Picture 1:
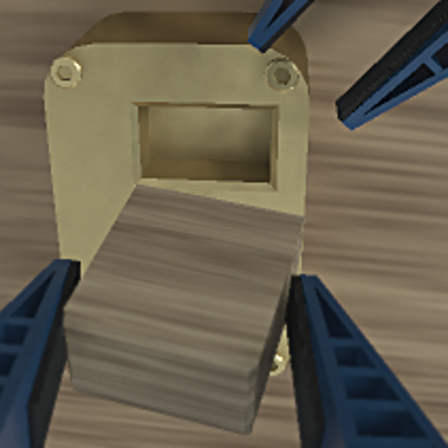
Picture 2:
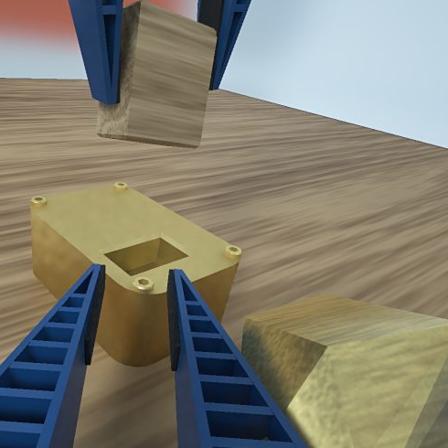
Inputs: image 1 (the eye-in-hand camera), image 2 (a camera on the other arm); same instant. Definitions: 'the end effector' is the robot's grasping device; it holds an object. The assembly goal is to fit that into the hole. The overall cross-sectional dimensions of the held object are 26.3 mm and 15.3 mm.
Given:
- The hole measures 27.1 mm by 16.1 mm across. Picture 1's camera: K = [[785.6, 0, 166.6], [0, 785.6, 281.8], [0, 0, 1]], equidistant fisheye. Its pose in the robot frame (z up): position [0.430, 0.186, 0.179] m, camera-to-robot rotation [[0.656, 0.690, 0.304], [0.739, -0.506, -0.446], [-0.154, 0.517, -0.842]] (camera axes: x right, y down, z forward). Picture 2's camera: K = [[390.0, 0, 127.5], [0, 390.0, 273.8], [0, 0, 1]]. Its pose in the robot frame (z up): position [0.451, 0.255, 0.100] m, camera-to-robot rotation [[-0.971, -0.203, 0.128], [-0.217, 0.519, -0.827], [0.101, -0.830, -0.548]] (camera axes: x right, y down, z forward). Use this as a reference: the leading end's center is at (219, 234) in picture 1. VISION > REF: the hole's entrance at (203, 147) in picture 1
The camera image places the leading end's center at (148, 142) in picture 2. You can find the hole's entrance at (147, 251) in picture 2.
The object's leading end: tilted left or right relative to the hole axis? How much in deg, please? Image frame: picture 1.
7° right
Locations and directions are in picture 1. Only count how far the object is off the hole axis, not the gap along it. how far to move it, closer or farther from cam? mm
farther, 2 mm
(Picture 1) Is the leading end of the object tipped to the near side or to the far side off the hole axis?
near side
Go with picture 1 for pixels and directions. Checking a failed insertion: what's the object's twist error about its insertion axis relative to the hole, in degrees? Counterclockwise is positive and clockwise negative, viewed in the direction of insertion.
-4°
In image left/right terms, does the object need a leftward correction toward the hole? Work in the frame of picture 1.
Yes
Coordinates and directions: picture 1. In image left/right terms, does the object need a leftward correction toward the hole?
Yes
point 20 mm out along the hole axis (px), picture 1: (191, 187)
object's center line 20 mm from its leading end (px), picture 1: (181, 323)
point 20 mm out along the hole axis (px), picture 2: (155, 199)
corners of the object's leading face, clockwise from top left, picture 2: (100, 137), (127, 139), (195, 148), (165, 145)
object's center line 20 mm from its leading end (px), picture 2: (157, 66)
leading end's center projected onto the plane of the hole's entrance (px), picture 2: (133, 257)
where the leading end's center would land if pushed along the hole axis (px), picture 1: (237, 144)
